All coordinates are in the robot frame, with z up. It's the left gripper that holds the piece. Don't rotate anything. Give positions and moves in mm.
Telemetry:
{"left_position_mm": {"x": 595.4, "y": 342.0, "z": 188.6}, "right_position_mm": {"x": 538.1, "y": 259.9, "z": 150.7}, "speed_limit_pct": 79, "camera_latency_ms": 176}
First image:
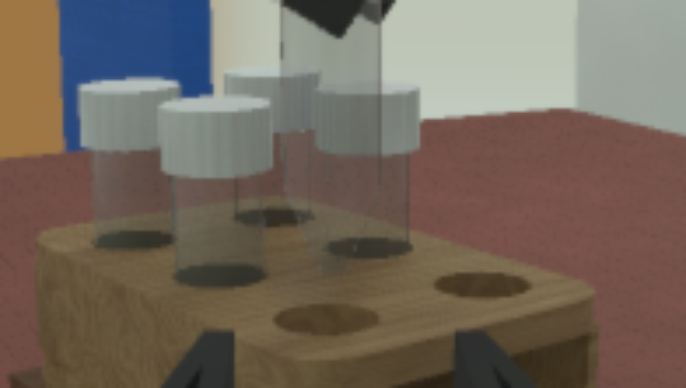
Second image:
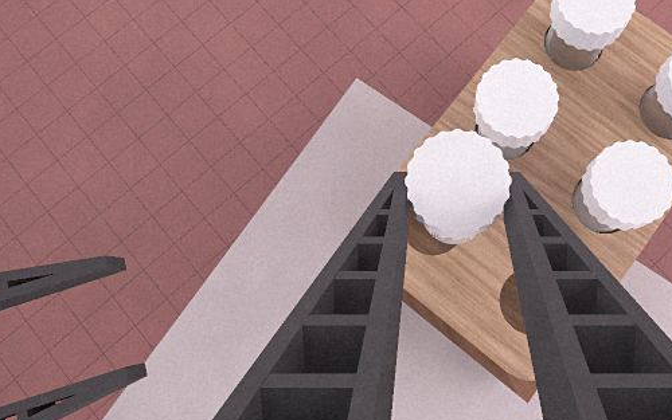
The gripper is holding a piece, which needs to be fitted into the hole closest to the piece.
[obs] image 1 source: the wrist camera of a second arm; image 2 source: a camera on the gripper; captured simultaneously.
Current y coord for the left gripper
342.0
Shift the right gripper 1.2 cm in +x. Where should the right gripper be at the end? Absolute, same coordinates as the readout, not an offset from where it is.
{"x": 550.1, "y": 259.9, "z": 150.7}
